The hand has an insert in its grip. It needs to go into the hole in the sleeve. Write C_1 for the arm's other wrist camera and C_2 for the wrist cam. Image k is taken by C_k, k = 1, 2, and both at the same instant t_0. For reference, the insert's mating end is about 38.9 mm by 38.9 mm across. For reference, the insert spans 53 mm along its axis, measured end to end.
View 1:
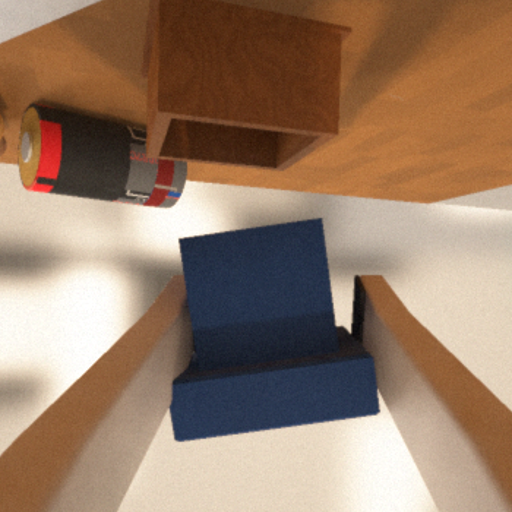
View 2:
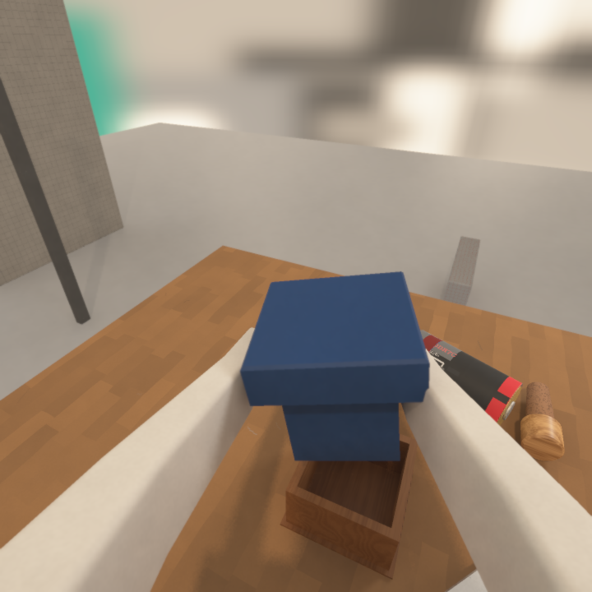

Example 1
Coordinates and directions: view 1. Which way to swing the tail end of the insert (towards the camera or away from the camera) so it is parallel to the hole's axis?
Towards
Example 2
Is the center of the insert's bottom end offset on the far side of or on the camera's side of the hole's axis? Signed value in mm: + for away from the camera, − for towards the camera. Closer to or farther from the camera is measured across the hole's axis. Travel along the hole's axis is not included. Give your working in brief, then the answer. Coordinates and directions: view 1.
View 1: leading end at (253, 231), hole at (232, 147)
View 2: leading end at (345, 419), hole at (356, 464)
Let g be the gap along the axis, d the offset away from view 1's camera, and s the offset to the right in view 1
s ≈ 6.7 mm
In view 1 it looks 24.2 mm out along the axis: 0.97 g + 0.26 d - 0.01 s = 24.2
In view 2 it looks 15.7 mm out along the axis: 0.54 g + 0.84 d - 0.09 s = 15.7
Solving: g = 23.9 mm, d = 4.0 mm
So: 4.0
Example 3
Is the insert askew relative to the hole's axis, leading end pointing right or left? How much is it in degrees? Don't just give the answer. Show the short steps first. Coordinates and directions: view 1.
Leading end at (253, 231)
50 mm back along its center line: (276, 389)
If it were straight, that would be at (249, 393)
The difference has a component of 27.0 px right
At about 3.19 px/mm, that's 27.0 / 3.19 = 8.5 mm
Its tail end leans asin(8.5 / 50) = 10° that way, so its leading end points left
So: Left, 10°
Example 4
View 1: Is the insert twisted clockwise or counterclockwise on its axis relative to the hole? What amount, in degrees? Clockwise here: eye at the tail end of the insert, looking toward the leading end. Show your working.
Across its leading end, its midline runs from (190, 240) to (316, 222)
Matched to the hole, that would run from (190, 239) to (312, 224)
So it's rolled about 18° counterclockwise
So: Counterclockwise, 18°
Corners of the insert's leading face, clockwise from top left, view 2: (304, 387), (389, 384), (400, 461), (294, 460)
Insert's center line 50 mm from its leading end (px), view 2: (333, 320)
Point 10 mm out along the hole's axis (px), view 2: (358, 450)
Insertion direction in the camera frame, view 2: [-0.01, 0.83, 0.56]
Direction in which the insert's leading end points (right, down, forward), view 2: [0.15, 0.86, 0.49]
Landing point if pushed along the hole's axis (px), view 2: (341, 453)
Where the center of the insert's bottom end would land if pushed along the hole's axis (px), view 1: (255, 151)
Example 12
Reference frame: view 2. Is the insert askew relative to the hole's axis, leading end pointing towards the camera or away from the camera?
Towards
